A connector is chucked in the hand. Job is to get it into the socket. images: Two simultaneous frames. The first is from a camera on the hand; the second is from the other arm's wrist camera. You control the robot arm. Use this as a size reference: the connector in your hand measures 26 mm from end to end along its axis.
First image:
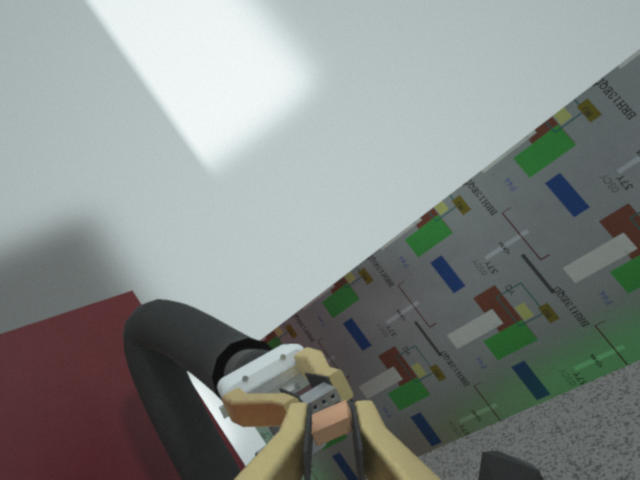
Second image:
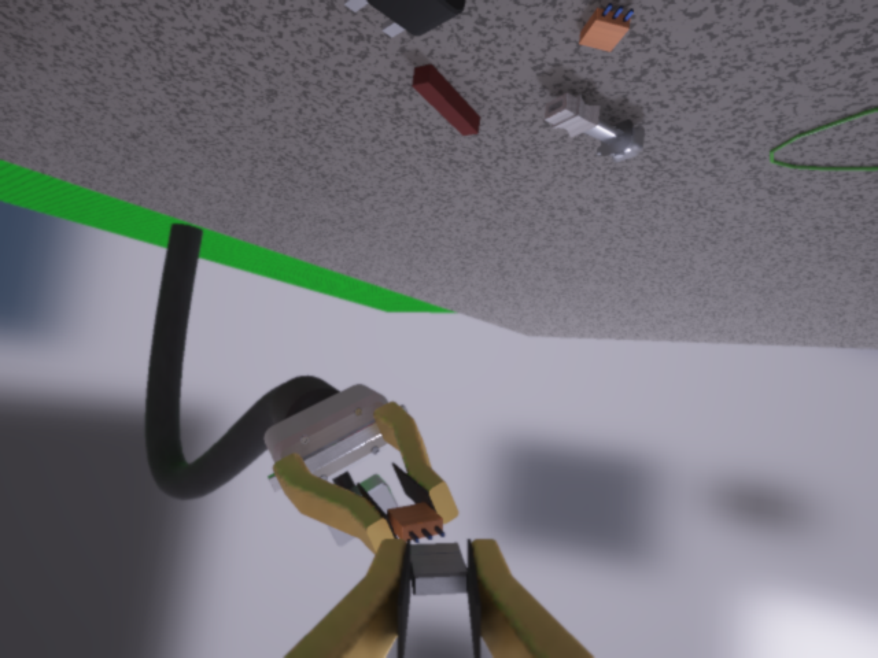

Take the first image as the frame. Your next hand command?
Tilt the connector's rear end 14° right and 11° up in the image, pivoting on its leading end. Roll it 3° counterclockwise, as seen from its rear end. Then guide it straight in.
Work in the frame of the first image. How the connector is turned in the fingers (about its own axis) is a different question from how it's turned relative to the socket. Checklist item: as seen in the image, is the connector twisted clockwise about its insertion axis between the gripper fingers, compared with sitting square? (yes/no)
No
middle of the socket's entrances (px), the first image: (324, 402)
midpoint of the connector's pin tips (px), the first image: (331, 407)
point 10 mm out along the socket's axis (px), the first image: (329, 405)
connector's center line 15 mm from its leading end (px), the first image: (331, 420)
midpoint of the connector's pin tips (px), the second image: (430, 537)
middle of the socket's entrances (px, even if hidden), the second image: (433, 552)
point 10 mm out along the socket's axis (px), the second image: (431, 541)
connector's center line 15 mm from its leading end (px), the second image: (415, 522)
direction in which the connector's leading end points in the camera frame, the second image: [0.39, 0.06, -0.92]
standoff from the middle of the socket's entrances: 13.6 mm
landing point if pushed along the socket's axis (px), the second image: (433, 552)
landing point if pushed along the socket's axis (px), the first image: (324, 402)
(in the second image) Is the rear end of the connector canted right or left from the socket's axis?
left
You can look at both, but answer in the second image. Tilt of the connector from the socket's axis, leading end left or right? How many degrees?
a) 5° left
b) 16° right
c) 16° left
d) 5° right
b
